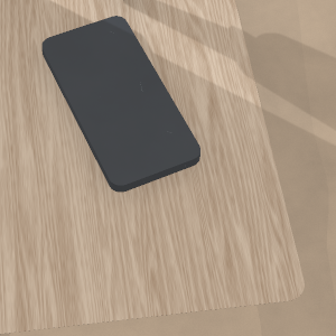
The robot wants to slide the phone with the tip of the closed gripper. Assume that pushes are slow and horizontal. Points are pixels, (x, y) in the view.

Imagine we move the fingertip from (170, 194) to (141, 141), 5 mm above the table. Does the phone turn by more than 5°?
No.
